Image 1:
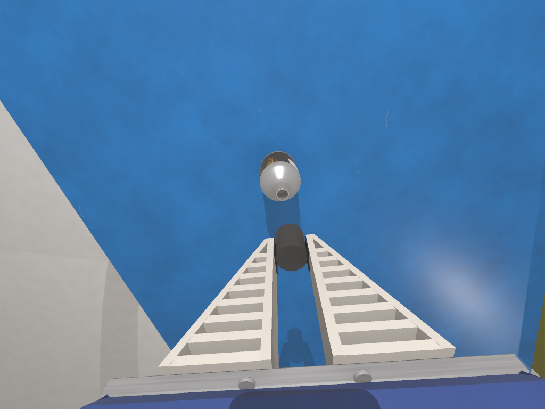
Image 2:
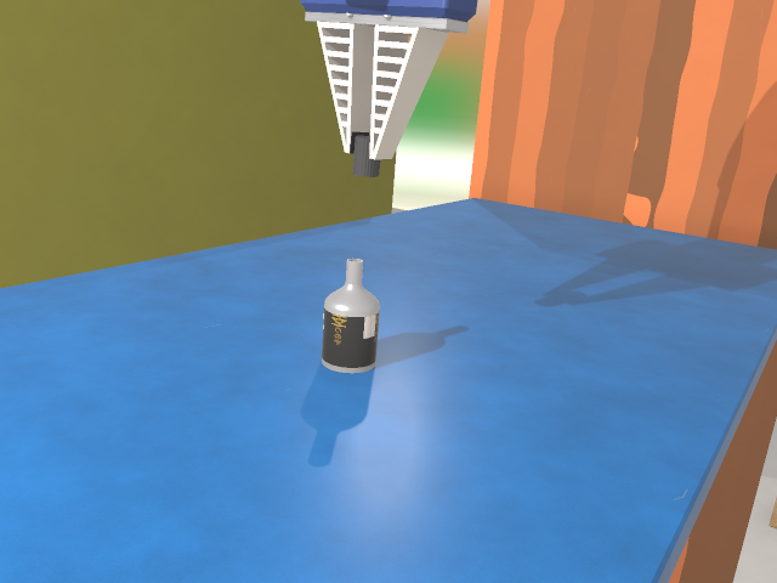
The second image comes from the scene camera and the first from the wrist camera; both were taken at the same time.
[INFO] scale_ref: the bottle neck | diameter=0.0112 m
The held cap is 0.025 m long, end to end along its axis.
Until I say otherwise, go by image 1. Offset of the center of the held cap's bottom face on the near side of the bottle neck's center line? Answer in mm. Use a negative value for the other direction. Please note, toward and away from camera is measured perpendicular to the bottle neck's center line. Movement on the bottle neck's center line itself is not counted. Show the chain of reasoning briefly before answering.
Image 1: leading end at (289, 235), bottle neck at (282, 194)
Image 2: leading end at (365, 174), bottle neck at (355, 260)
Let g be the gap along the axis, d the offset away from image 1's camera, and s the offset to the right in image 1
s ≈ -0.2 mm
In image 1 it looks 27.0 mm out along the axis: 0.38 g + 0.92 d = 27.0
In image 2 it looks 57.7 mm out along the axis: 0.97 g + 0.18 d + 0.17 s = 57.7
Solving: g = 58.6 mm, d = 5.2 mm
=> -5.2
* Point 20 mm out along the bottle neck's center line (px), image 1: (284, 204)
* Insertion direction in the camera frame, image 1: [-0.02, -0.41, 0.91]
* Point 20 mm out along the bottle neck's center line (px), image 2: (356, 231)
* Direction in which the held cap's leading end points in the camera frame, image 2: [-0.10, 0.94, 0.31]
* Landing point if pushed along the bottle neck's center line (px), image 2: (360, 259)
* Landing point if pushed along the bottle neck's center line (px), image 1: (283, 199)
